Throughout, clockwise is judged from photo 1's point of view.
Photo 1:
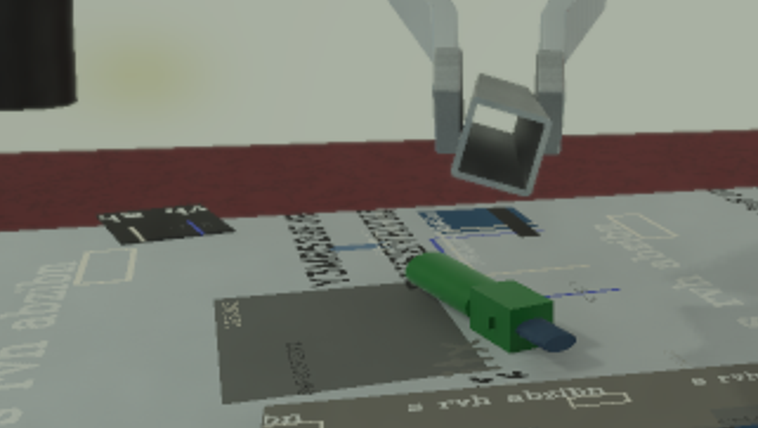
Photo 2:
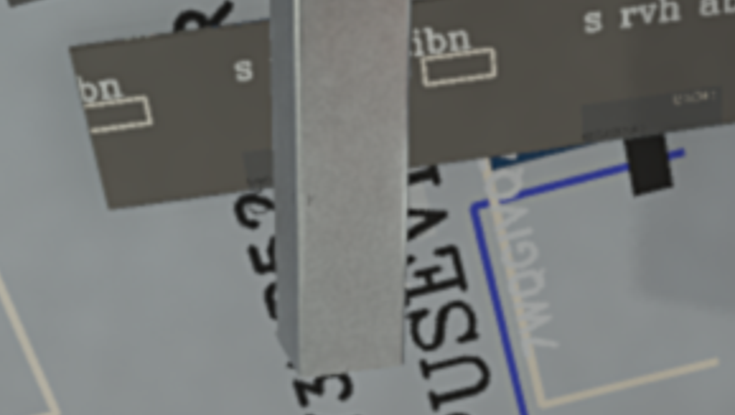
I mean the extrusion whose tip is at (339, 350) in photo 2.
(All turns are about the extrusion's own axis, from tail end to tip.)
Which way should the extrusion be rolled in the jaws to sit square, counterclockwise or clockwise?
Counterclockwise
